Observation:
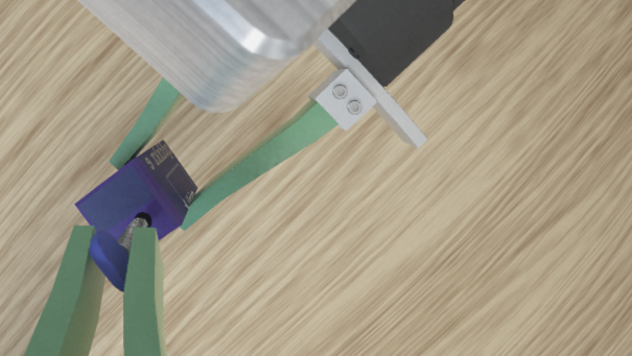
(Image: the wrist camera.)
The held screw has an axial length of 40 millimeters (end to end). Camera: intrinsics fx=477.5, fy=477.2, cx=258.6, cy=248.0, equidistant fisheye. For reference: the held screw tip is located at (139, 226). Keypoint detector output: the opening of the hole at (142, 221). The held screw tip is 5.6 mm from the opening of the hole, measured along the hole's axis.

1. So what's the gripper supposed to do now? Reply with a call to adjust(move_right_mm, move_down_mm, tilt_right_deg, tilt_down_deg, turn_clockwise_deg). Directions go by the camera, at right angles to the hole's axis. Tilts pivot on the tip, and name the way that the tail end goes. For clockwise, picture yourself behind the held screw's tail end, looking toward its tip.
adjust(0.0, -0.1, 0, 0, 0)
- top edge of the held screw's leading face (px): (139, 217)
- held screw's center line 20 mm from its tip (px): (126, 245)
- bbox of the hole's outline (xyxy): [133, 212, 152, 230]
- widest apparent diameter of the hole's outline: 19 px
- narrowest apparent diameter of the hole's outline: 18 px
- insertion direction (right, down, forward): [-0.04, -0.32, 0.95]
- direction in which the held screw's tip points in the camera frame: [-0.03, -0.32, 0.95]
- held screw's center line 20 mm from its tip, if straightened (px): (126, 245)
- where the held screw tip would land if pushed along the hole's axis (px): (142, 221)
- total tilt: 0°
